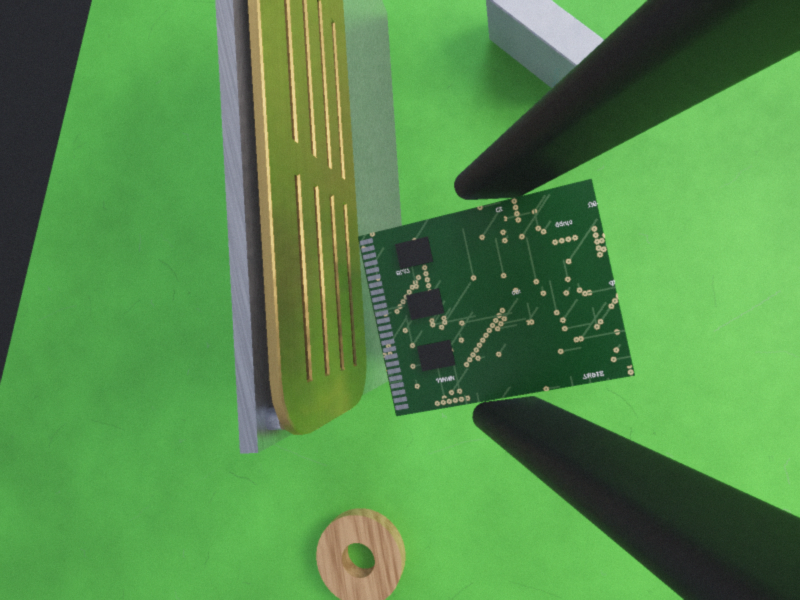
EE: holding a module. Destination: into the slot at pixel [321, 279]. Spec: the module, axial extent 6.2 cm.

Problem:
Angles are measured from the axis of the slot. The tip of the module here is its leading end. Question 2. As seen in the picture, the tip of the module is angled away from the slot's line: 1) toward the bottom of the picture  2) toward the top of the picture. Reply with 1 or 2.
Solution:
1

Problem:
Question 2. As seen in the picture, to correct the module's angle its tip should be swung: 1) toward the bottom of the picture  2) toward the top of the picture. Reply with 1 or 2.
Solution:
2

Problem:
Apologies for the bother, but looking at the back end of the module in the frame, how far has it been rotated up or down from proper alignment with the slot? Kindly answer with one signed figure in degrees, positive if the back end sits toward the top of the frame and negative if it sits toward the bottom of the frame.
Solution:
+8°

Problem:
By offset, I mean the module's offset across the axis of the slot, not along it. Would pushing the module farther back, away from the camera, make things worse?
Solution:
Yes

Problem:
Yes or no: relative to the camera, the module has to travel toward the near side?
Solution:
Yes

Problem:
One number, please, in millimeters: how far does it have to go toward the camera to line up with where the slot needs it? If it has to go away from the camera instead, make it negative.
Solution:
+5.1 mm

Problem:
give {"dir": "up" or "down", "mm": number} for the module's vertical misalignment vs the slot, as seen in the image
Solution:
{"dir": "down", "mm": 13.9}

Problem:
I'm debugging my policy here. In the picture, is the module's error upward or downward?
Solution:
Downward
